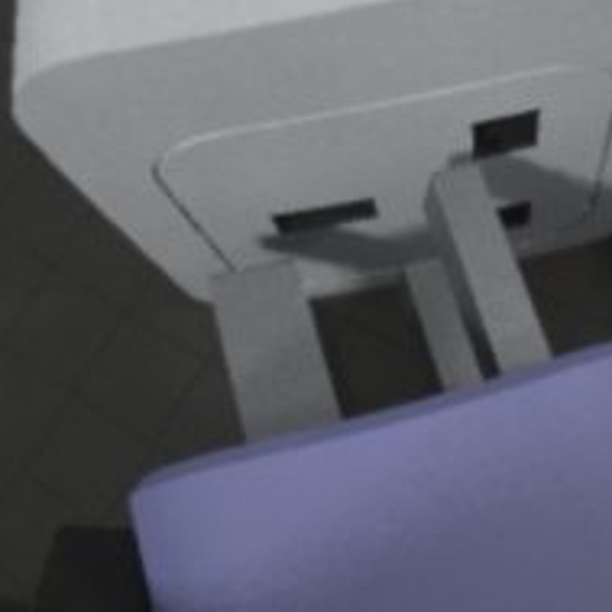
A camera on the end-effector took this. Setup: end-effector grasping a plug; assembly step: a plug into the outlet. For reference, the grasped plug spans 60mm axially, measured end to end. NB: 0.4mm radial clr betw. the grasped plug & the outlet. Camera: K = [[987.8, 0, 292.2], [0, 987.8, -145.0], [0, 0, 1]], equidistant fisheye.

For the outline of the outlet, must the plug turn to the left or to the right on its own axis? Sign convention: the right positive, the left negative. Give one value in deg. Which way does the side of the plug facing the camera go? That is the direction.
-11.0

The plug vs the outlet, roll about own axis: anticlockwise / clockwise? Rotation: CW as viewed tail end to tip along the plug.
Clockwise

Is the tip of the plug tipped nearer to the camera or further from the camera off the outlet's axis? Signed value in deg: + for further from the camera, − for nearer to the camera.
0.5

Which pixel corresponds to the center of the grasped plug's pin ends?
[332, 253]

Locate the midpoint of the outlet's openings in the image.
[404, 202]

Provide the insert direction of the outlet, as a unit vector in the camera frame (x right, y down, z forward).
[-0.11, -0.75, 0.66]

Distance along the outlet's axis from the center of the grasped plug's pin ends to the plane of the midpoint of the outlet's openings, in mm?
3.9 mm

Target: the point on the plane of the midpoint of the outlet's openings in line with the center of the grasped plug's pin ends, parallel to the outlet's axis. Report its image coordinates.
[326, 214]

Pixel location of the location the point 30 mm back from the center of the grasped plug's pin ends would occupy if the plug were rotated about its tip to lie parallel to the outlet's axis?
[377, 577]
